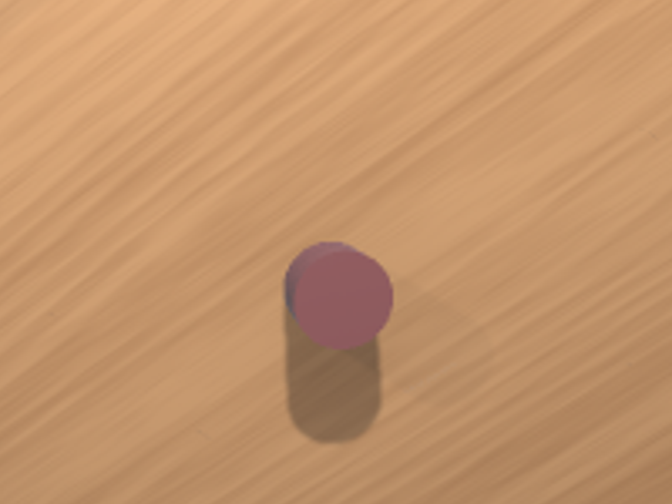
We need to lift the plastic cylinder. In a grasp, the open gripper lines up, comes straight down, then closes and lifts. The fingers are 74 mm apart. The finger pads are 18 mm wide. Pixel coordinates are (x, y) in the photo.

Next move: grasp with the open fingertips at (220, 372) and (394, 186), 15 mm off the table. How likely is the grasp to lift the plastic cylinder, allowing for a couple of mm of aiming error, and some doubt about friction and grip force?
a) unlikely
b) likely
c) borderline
b
